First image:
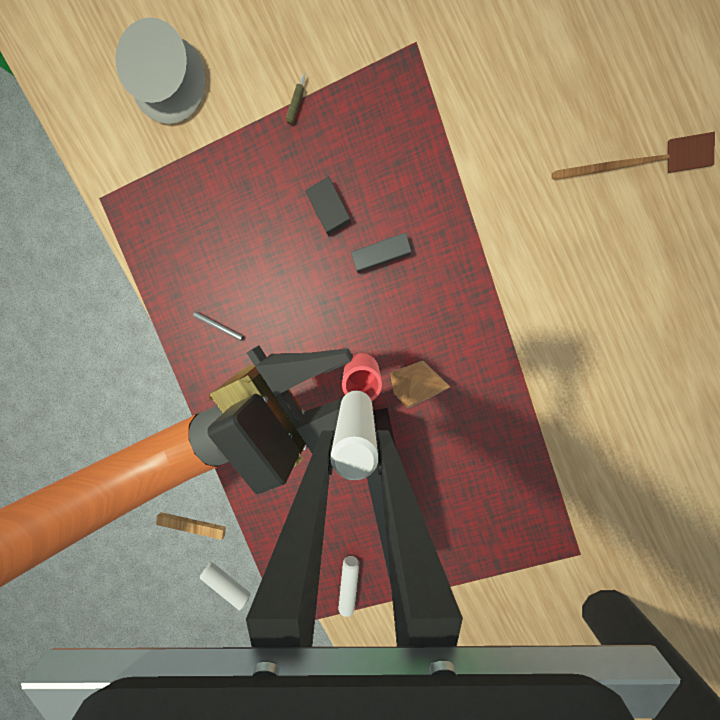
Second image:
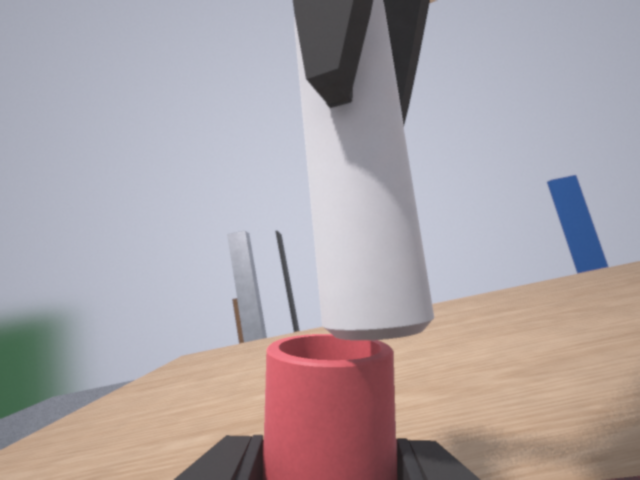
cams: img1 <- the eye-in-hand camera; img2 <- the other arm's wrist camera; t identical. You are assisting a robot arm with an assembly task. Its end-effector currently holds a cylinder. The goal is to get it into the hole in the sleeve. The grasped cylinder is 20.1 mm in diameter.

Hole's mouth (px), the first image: x=362, y=385
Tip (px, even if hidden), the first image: x=356, y=404
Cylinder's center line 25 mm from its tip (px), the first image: x=355, y=419
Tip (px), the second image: x=377, y=331
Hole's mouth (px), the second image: x=329, y=345
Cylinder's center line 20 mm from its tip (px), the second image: x=364, y=225
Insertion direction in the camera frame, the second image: [-0.01, 0.99, -0.13]
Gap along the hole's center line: 4.5 mm
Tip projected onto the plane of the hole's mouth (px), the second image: x=378, y=357
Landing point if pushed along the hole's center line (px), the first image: x=356, y=401
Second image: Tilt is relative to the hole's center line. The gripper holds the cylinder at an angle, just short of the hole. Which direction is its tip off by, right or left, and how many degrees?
Right, 6 degrees
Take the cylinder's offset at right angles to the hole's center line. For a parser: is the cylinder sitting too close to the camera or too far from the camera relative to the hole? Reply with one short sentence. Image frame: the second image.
It is too close to the camera.
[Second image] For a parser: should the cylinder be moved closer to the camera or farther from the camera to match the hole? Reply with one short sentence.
It should be moved farther from the camera.
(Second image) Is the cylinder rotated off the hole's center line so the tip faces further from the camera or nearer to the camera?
Nearer
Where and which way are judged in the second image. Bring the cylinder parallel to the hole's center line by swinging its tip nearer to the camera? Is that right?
No
